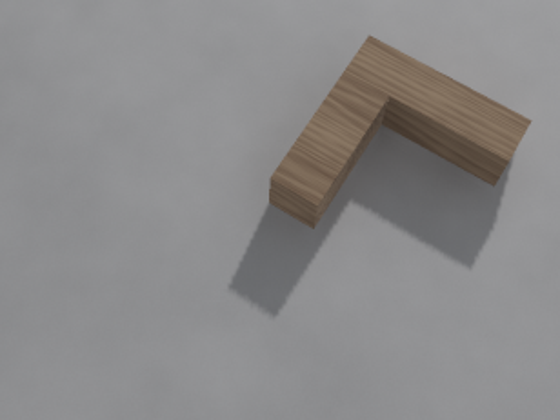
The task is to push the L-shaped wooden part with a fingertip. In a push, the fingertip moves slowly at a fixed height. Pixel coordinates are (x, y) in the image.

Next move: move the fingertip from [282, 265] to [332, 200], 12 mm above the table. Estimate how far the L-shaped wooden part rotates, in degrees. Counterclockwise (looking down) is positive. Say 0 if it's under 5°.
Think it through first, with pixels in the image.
In the image, it goes mostly up.
The center of mass is at [387, 127].
The push's line passes through the center of mass.
Pushing up, through the center of mass, slides it with almost no turn.
Answer: 0
